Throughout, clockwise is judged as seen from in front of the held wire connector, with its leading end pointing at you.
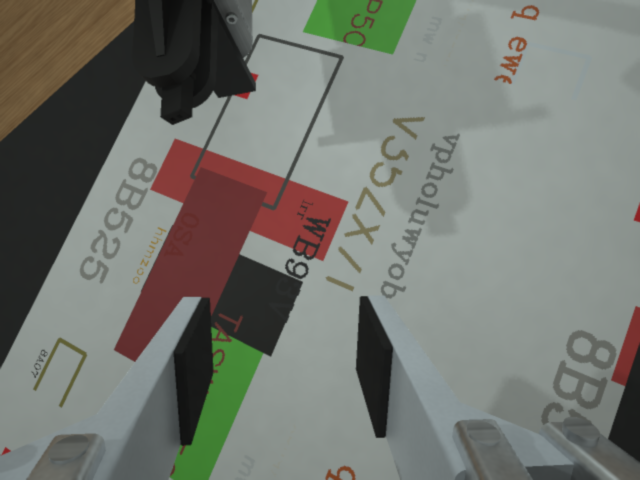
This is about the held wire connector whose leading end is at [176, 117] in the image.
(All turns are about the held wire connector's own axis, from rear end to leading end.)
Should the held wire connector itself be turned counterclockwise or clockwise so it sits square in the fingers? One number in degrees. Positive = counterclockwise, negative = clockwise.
-15
